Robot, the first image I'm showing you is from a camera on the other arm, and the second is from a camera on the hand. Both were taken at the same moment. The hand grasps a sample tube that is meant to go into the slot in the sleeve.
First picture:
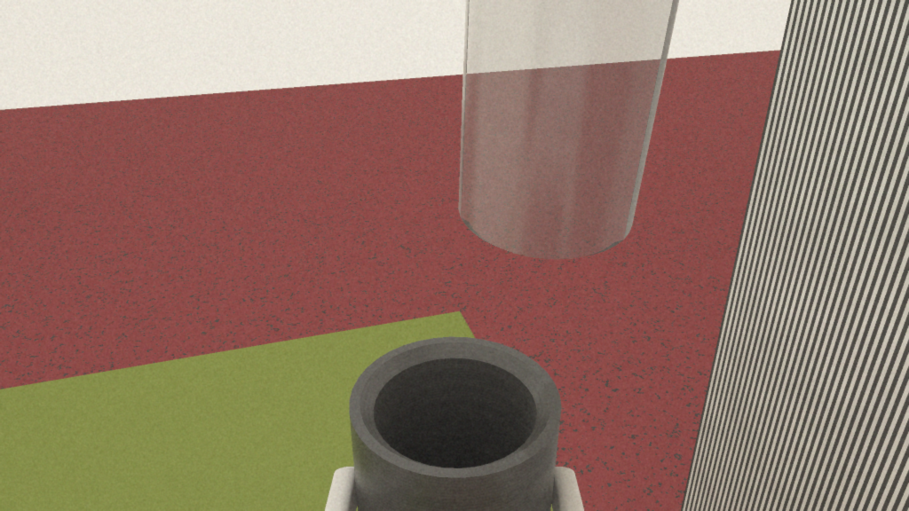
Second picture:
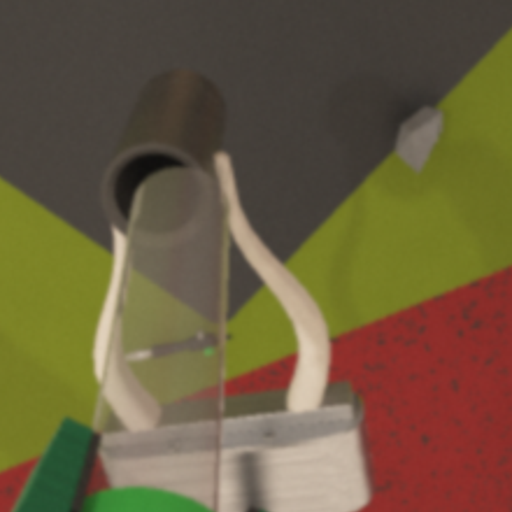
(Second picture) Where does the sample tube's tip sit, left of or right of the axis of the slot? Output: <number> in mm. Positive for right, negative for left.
7.7
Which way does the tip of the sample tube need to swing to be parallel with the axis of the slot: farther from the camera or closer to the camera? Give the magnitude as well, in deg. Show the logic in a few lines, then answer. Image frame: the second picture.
If it were straight, the sample tube would be seen about 27° from end-on
It's seen about 32° from end-on
Its back end leans 32 - 27 = 5° farther from the camera, so its tip points closer to the camera
=> 5° farther
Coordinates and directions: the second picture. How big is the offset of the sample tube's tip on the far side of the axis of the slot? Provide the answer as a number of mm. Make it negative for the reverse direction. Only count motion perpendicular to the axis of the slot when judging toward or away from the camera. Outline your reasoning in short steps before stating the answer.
The second picture: tip at [181, 208], slot at [155, 197]
The first picture: tip at [543, 214], slot at [455, 397]
Let g be the gap along the axis, d the offset away from the second picture's camera, and s the offset to the right in the second picture
s ≈ 7.7 mm
In the second picture it looks 0.8 mm out along the axis: 0.44 g + 0.9 d - 0.03 s = 0.8
In the first picture it looks 26.8 mm out along the axis: 0.77 g - 0.57 d - 0.31 s = 26.8
Solving: g = 28.5 mm, d = -12.8 mm
=> -12.8
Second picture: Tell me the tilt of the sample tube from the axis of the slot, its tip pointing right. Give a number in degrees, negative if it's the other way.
-4
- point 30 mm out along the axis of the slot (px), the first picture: [456, 227]
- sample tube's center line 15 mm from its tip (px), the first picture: [555, 120]
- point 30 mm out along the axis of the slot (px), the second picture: [141, 245]
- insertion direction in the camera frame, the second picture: [0.16, -0.61, 0.77]
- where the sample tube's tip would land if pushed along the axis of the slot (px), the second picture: [191, 164]
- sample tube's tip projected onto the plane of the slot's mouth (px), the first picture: [532, 368]
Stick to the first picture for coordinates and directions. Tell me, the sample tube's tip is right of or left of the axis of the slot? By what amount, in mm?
12.4 mm right
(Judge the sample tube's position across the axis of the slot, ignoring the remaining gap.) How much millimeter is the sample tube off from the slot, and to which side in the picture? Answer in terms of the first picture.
12.4 mm to the right
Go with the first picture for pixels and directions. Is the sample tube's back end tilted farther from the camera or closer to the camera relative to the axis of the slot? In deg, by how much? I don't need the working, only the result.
7° closer
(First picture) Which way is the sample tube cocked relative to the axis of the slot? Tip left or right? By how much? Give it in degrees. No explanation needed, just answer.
2° left
